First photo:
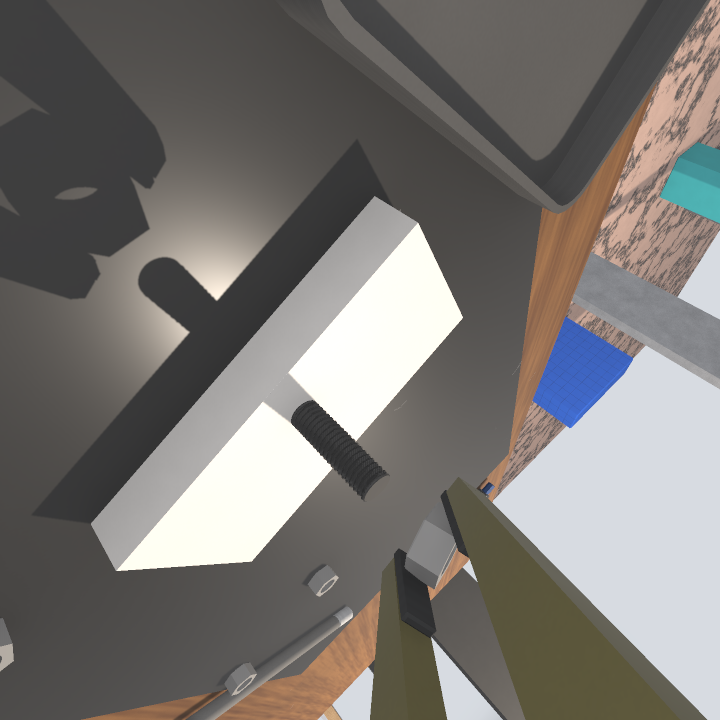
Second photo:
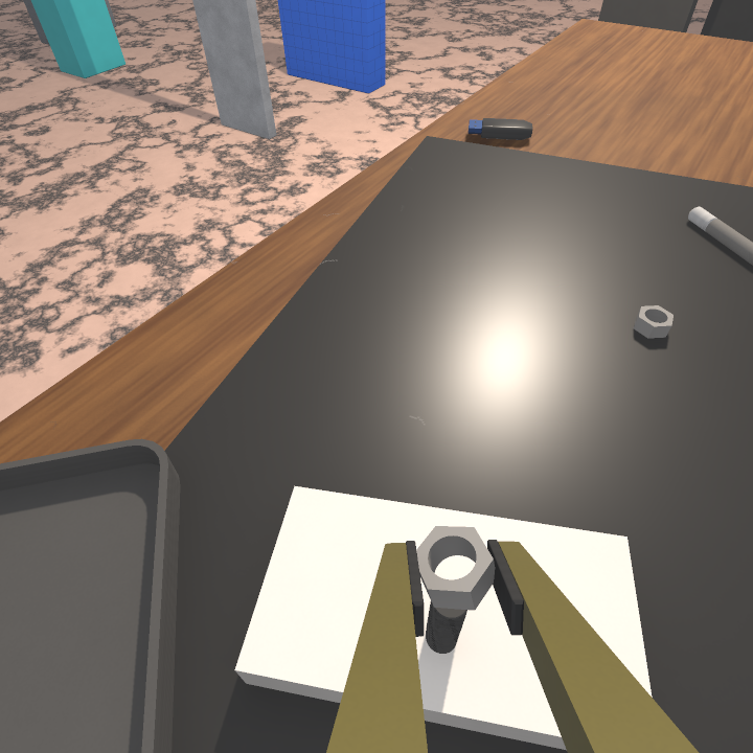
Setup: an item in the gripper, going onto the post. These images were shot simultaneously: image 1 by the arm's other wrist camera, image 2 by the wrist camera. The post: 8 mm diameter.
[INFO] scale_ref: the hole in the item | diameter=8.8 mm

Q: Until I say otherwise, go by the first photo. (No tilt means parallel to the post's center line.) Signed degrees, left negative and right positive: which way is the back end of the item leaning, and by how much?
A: +14.8°
